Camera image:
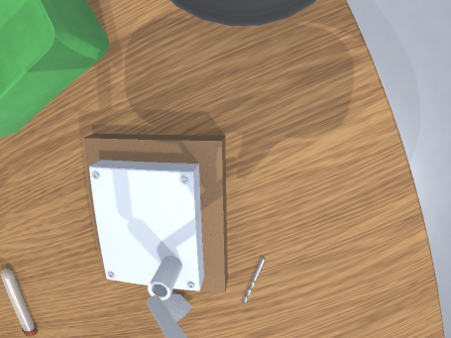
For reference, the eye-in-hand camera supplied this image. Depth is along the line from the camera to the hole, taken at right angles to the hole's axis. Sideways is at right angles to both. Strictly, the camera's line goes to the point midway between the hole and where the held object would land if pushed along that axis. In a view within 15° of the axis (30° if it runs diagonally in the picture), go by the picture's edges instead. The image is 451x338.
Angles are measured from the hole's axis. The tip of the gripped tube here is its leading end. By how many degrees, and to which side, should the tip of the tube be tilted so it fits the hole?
27° to the right

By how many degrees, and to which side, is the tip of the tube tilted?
27° to the left

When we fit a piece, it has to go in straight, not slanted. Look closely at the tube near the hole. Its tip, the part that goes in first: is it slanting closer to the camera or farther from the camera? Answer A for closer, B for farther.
B

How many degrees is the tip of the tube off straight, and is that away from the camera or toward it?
23°, away from the camera
